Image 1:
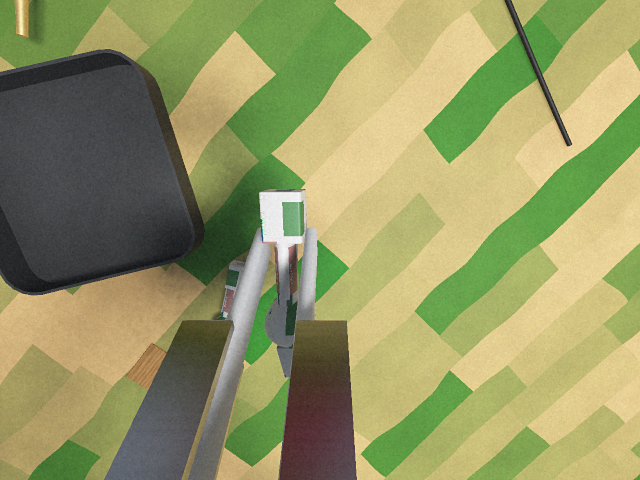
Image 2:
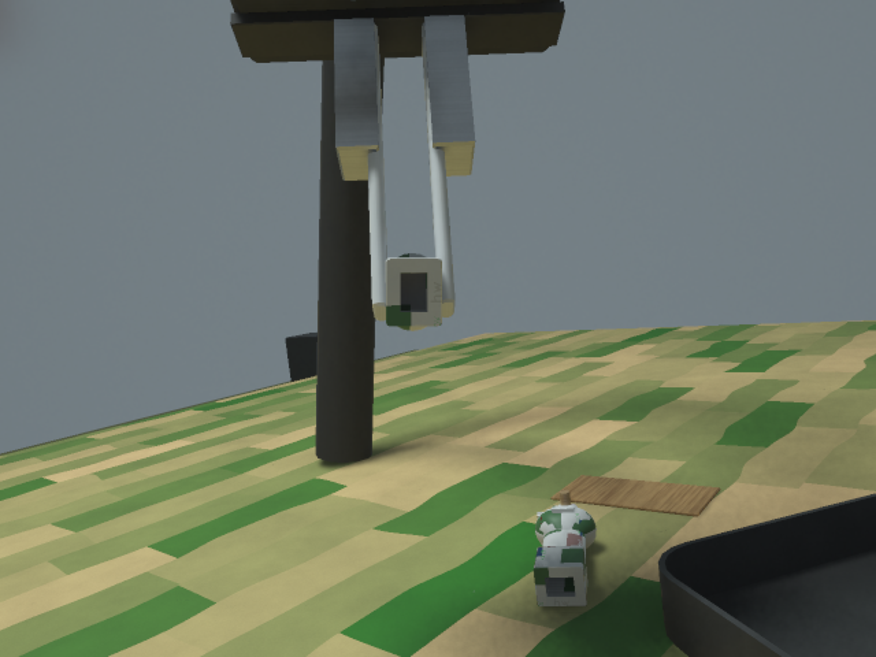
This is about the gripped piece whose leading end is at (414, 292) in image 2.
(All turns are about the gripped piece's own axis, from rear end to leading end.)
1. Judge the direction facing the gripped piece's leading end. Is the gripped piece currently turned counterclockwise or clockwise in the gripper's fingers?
clockwise
